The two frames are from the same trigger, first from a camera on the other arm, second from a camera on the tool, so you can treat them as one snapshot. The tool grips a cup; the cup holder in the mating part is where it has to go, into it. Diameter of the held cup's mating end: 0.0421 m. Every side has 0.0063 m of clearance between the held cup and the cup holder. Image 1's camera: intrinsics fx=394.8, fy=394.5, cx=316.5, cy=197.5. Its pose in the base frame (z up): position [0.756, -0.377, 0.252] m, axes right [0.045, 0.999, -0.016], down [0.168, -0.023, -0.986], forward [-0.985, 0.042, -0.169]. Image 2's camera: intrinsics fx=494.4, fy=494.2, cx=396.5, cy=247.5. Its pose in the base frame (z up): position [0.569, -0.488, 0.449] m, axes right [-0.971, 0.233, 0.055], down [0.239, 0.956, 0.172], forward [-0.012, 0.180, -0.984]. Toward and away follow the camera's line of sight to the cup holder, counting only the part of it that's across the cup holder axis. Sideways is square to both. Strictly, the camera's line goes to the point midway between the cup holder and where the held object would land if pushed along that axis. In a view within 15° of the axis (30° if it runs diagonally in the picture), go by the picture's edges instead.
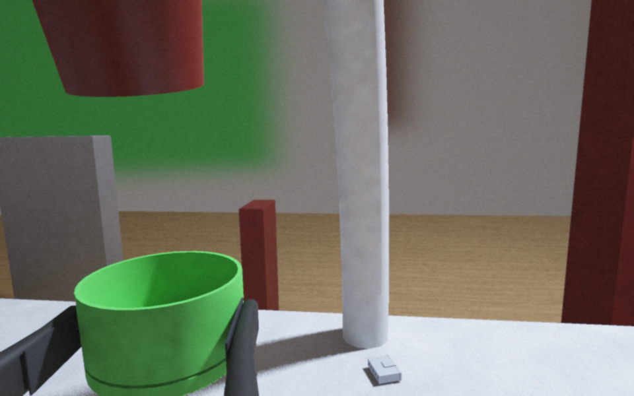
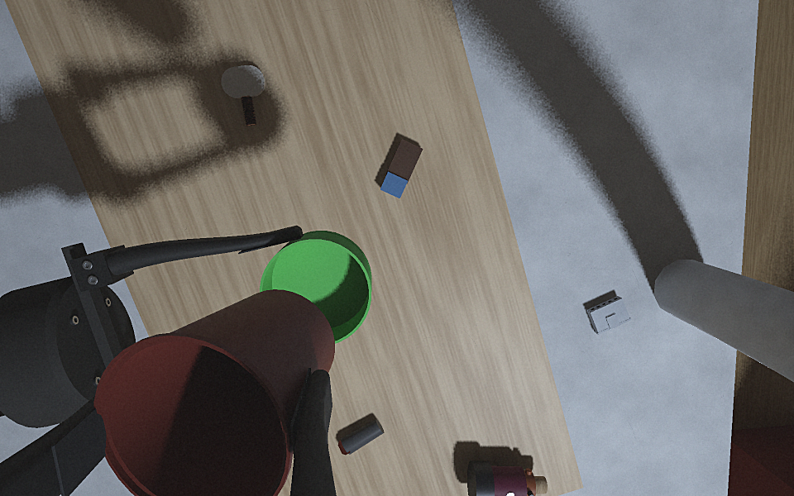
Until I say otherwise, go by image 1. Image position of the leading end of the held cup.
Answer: (138, 86)
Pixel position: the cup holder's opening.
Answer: (163, 275)
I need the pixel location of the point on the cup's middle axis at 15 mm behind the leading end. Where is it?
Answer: (129, 38)
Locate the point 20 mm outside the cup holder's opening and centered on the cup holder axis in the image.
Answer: (159, 223)
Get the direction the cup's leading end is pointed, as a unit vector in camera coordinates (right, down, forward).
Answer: [0.01, 0.92, 0.40]
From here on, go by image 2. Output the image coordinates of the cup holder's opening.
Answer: (315, 294)
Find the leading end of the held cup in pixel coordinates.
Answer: (282, 342)
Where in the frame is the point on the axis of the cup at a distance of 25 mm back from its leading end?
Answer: (252, 372)
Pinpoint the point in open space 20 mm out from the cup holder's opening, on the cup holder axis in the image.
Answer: (311, 305)
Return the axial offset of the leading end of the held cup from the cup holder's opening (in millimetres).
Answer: 67.9 mm
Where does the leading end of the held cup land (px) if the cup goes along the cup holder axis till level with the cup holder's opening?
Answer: (305, 294)
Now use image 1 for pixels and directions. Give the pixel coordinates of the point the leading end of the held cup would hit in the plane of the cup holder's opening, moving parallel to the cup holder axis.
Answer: (156, 280)
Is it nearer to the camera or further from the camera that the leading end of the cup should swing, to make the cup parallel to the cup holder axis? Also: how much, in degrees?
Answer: nearer, 12.2 degrees
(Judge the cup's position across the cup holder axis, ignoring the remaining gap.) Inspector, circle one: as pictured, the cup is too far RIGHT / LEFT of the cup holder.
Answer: Left
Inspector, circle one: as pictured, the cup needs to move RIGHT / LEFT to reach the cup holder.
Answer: Right
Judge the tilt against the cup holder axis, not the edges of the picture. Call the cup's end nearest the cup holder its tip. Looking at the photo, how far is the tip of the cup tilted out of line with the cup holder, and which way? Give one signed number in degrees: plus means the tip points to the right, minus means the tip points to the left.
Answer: 4.8°
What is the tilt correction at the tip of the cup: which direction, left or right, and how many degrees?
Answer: Left, 4.8°
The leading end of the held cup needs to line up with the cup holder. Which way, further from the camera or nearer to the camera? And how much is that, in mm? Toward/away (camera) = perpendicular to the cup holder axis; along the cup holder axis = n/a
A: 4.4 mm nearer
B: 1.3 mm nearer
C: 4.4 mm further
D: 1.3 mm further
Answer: C
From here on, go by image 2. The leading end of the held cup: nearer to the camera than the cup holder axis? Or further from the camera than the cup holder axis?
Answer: further
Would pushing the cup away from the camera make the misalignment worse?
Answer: Yes
